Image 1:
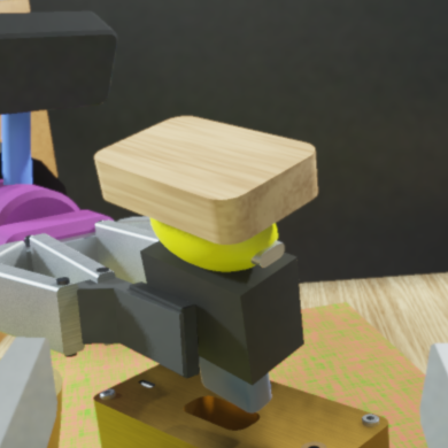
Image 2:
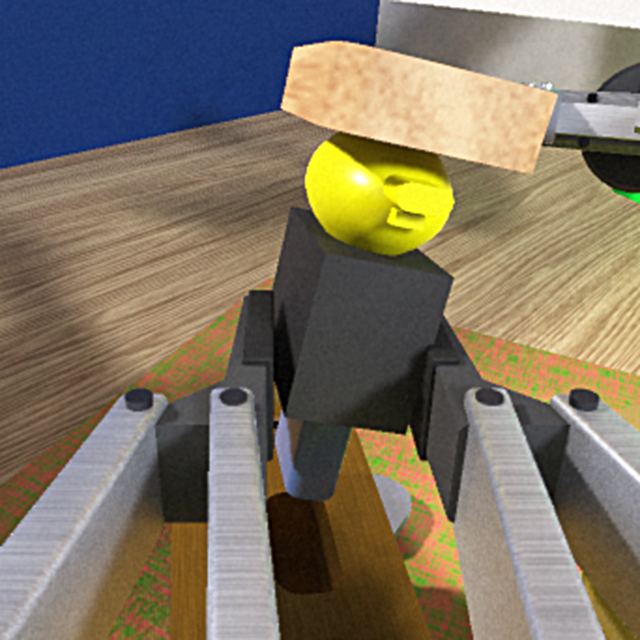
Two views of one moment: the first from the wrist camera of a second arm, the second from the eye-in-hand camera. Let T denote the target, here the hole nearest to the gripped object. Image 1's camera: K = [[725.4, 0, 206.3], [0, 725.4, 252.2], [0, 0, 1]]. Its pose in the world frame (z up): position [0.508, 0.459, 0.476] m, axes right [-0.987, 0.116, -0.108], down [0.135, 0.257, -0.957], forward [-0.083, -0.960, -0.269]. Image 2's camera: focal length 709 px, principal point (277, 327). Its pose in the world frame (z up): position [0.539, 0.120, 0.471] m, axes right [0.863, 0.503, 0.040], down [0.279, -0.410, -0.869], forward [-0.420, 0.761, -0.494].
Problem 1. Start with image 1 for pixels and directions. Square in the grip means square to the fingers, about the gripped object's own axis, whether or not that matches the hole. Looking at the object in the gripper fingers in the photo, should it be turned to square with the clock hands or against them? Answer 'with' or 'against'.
with
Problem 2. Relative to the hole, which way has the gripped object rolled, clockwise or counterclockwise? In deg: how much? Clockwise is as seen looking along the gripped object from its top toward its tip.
clockwise, 2 degrees
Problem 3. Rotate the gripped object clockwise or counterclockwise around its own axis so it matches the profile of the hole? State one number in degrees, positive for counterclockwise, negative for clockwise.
2
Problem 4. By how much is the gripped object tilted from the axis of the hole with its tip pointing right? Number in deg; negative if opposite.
2
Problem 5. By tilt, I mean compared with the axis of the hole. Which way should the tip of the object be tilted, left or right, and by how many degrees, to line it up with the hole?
Left, 2 degrees
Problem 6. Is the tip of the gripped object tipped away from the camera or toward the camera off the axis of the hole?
away
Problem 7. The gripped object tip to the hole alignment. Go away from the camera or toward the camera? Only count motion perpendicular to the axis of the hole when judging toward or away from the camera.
away
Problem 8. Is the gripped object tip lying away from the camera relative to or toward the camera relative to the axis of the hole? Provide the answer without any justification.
toward
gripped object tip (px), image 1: (236, 391)
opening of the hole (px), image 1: (220, 412)
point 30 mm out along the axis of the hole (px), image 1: (211, 334)
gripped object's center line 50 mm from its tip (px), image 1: (217, 267)
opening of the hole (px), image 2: (301, 538)
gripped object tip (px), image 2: (301, 468)
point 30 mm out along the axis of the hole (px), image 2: (310, 432)
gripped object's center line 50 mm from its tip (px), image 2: (356, 260)
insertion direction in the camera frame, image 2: [-0.04, 0.87, 0.49]
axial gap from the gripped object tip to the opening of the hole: 12 mm
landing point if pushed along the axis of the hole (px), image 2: (299, 506)
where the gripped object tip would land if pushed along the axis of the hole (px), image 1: (239, 421)
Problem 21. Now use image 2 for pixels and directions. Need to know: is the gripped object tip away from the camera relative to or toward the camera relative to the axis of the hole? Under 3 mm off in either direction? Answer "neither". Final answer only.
away
